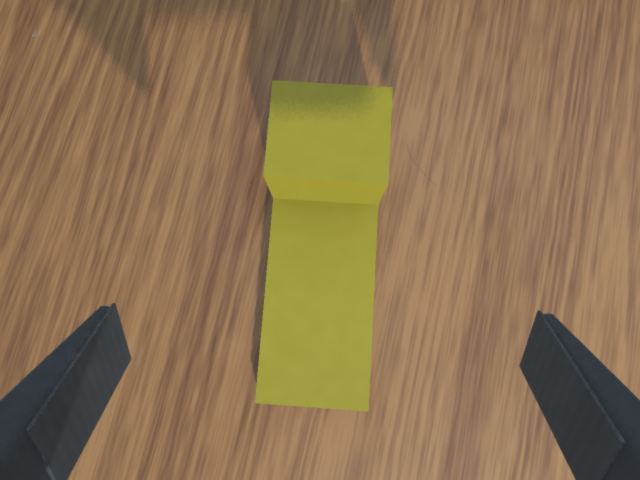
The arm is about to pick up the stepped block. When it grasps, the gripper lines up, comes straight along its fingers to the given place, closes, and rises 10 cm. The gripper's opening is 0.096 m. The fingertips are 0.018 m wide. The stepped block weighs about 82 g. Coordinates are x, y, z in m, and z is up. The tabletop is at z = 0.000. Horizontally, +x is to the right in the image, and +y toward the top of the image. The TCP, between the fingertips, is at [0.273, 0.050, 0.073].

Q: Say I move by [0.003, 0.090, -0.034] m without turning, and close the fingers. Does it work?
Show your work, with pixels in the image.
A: Open fingertips: [195, 68] and [469, 70]
Their height above the table: 0.039 m
Way in: clear.
The fingers overlap it by 0.007 m from their tips.
Width at the pads: 0.041 m
Once gripped, the pads press on it head-on.
Weight: about 82 g
Center of mass: [324, 208]
The pads can hold that.
Answer: Yes
